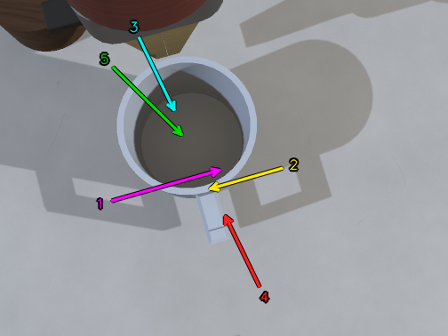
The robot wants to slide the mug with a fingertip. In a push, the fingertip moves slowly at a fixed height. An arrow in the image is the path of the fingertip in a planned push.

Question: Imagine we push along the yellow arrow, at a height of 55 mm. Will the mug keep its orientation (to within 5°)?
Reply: No.
